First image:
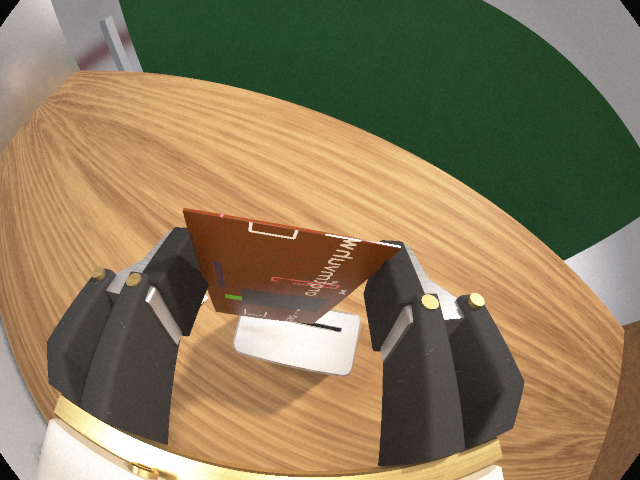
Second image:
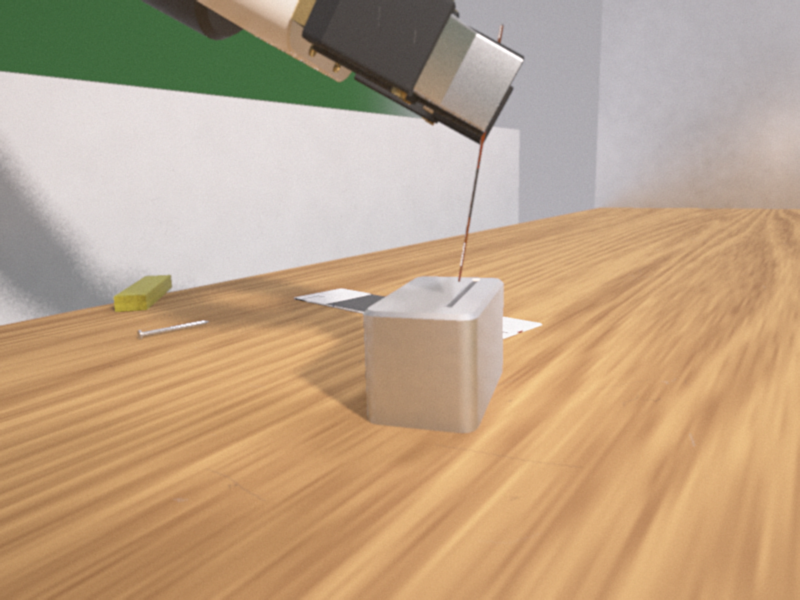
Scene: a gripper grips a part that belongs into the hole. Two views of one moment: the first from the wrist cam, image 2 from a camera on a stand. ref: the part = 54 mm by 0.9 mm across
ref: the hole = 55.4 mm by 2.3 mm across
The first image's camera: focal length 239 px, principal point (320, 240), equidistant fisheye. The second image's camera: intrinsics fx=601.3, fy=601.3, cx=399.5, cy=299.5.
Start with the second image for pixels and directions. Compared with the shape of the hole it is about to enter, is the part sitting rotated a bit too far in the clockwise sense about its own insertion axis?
No
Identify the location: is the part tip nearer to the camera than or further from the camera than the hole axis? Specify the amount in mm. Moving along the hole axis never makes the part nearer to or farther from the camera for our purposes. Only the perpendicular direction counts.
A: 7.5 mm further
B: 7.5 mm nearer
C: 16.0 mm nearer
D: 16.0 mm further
D
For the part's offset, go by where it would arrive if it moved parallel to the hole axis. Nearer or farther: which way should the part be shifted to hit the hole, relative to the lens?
Nearer
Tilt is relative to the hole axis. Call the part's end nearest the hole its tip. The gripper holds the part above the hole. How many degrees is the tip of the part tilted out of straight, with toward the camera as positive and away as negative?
-13°
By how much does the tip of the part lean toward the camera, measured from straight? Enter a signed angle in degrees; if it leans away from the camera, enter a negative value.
-13°
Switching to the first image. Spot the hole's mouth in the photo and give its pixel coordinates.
(294, 320)
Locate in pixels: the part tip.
(265, 318)
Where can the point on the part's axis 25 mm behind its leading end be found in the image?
(269, 305)
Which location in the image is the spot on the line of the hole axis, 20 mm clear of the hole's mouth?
(294, 318)
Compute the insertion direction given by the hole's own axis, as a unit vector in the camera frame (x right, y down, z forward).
[-0.08, 0.40, 0.91]
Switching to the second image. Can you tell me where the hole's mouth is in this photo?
(463, 291)
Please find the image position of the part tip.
(462, 256)
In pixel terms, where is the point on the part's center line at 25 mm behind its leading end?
(472, 196)
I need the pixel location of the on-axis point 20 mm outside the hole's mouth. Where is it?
(463, 239)
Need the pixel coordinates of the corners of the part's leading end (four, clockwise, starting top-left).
(464, 236), (466, 237), (460, 280), (457, 280)
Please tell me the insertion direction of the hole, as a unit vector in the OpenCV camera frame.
[0.03, 0.98, 0.20]
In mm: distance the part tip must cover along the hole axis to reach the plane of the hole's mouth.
11.3 mm
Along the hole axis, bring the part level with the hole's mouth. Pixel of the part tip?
(462, 284)
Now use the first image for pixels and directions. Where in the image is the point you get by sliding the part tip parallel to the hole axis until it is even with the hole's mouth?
(267, 319)
